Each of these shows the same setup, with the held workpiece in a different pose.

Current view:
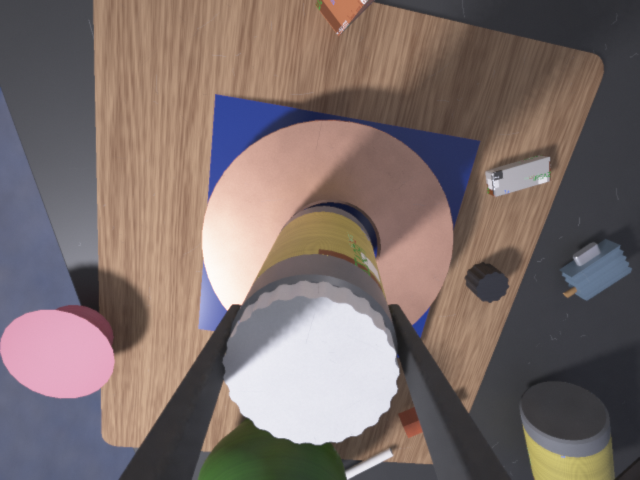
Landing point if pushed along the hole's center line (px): [323, 248]
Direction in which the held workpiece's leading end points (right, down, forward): [0.06, -0.31, 0.95]

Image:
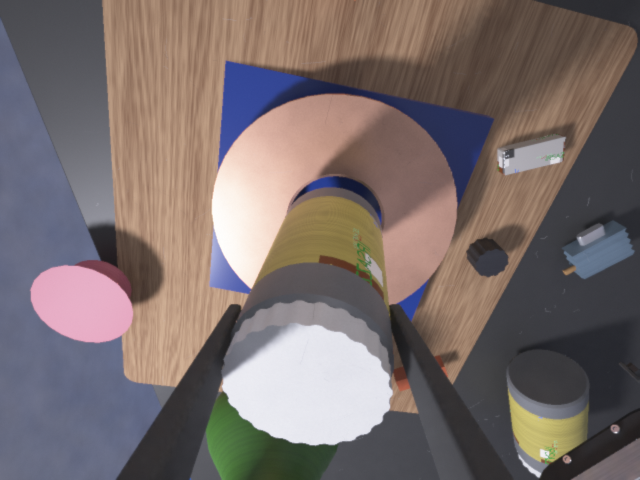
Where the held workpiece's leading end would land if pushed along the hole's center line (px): [332, 218]
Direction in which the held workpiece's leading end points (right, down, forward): [0.12, -0.46, 0.88]

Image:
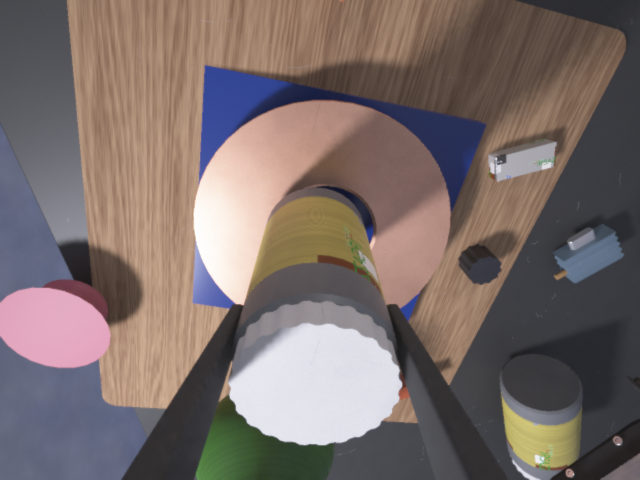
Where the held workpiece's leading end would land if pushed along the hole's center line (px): [314, 228]
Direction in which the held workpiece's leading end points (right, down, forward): [0.00, -0.46, 0.89]

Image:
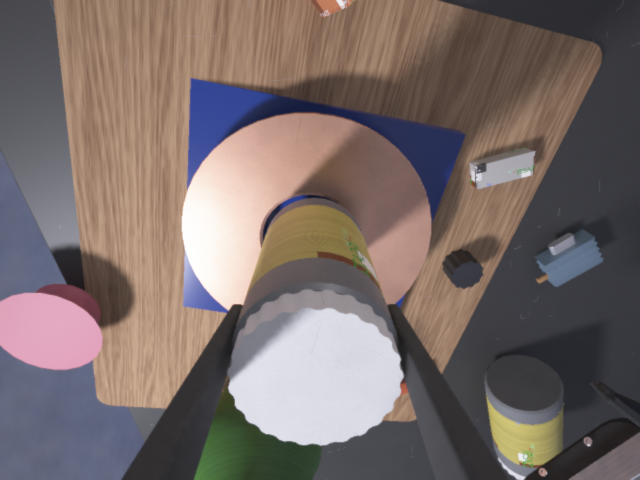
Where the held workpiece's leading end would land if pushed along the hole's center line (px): [314, 235]
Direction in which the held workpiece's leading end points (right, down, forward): [-0.01, -0.38, 0.93]

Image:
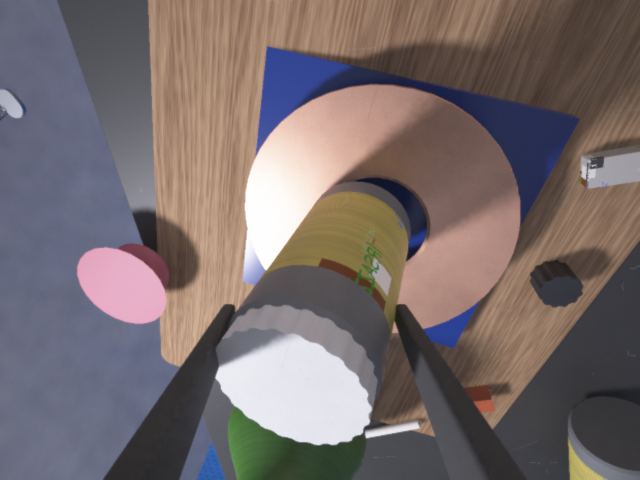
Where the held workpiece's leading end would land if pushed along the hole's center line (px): [360, 225]
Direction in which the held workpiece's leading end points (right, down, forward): [0.30, -0.50, 0.81]

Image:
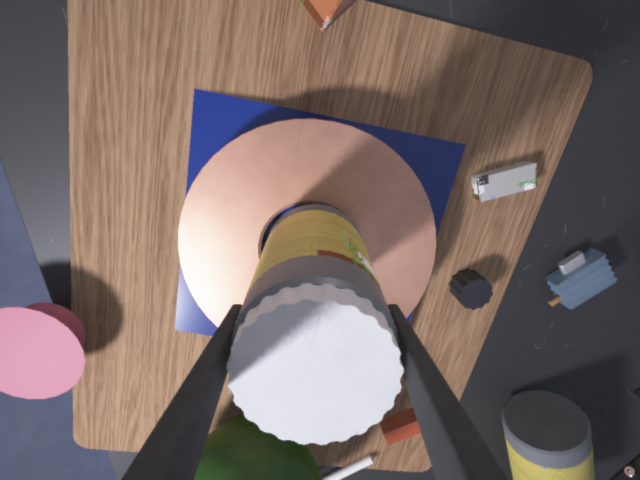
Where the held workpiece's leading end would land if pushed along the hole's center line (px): [314, 249]
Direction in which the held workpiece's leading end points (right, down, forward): [0.00, -0.33, 0.94]

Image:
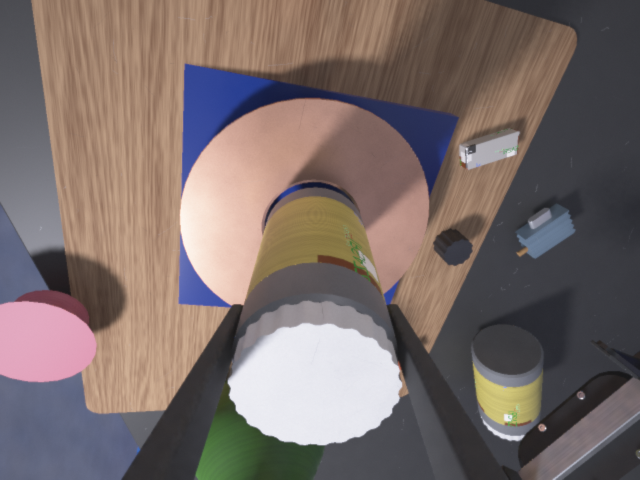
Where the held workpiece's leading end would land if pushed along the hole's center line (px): [312, 222]
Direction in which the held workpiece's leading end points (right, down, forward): [0.00, -0.46, 0.89]

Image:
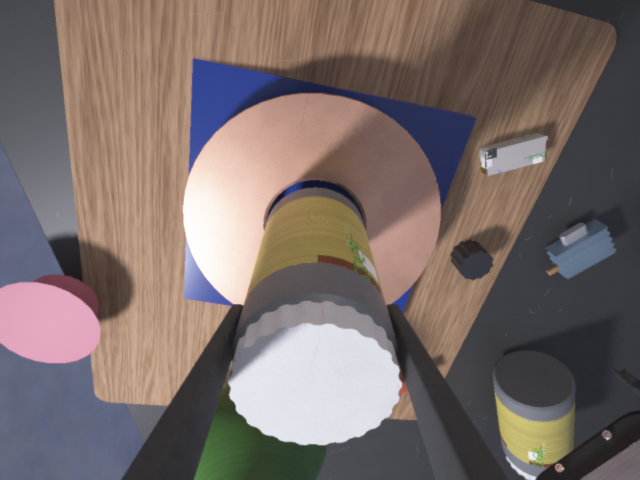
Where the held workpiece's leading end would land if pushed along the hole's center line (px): [314, 227]
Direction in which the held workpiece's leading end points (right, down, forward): [0.00, -0.46, 0.89]
